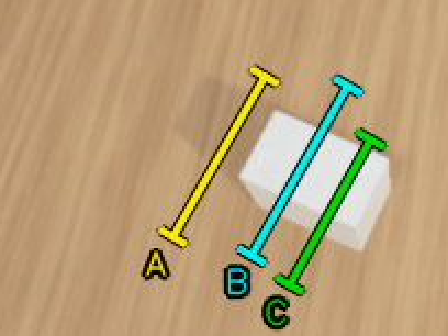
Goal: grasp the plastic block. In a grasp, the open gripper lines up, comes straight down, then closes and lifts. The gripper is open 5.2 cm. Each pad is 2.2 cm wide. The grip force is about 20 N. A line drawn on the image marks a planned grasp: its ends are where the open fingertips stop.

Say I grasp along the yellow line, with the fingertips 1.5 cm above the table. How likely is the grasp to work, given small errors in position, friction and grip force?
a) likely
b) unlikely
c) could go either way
b
